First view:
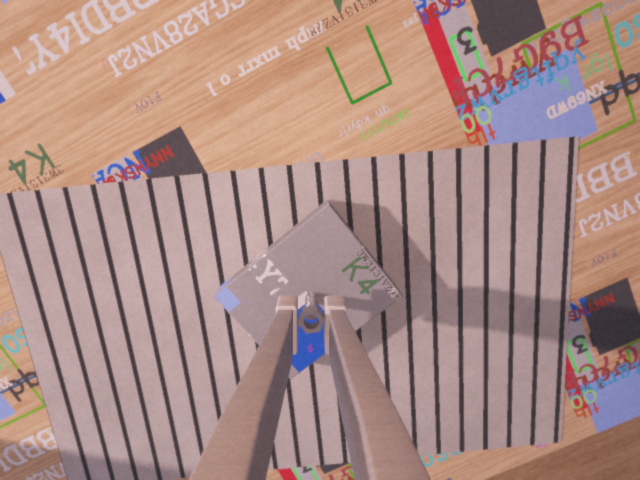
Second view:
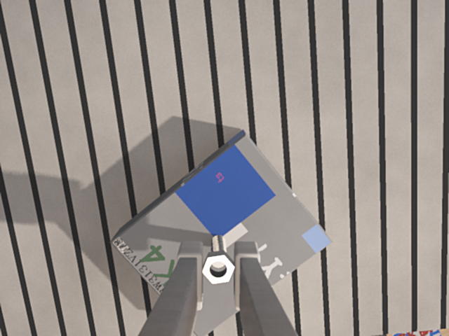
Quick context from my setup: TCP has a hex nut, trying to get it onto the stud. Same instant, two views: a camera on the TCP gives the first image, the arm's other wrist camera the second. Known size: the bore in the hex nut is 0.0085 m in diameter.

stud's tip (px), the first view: (311, 314)
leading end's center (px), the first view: (311, 316)
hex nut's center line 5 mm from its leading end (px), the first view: (311, 320)
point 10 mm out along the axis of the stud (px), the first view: (311, 322)
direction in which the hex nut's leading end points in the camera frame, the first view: [-0.01, -0.19, 0.98]
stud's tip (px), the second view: (218, 260)
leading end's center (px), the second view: (218, 263)
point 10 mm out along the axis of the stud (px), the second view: (218, 270)
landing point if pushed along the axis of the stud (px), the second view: (218, 260)
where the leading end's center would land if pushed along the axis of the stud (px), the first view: (311, 314)

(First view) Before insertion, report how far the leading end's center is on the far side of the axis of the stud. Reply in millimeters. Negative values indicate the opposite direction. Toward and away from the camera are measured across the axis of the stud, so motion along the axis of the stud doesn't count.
0.0
